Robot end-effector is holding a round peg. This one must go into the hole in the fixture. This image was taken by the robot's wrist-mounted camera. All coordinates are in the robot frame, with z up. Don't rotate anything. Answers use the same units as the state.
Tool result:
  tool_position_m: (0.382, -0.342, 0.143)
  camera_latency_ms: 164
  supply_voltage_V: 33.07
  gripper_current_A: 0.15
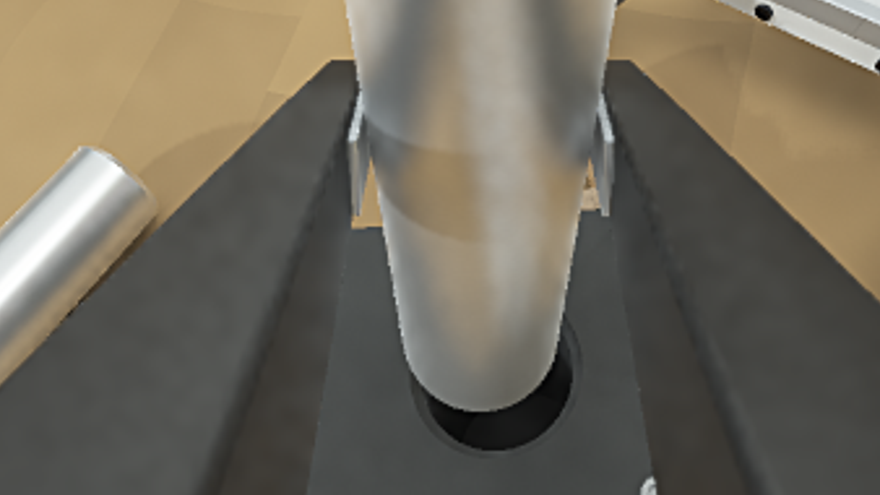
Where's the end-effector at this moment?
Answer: (0.382, -0.342, 0.143)
